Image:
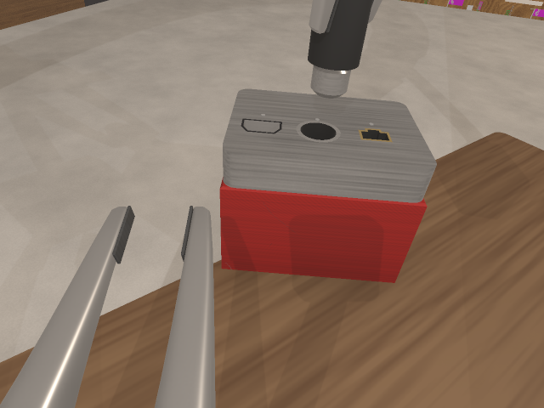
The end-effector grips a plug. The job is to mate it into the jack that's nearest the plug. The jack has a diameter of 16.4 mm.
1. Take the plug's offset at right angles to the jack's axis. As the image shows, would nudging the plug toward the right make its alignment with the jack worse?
Yes

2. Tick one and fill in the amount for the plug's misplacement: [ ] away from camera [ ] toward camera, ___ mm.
Away from camera, 8 mm

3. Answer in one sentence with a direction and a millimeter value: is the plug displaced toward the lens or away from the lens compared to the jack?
It is displaced 8 mm away from the lens.

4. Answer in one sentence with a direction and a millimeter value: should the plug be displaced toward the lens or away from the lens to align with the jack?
It should be displaced 8 mm toward the lens.
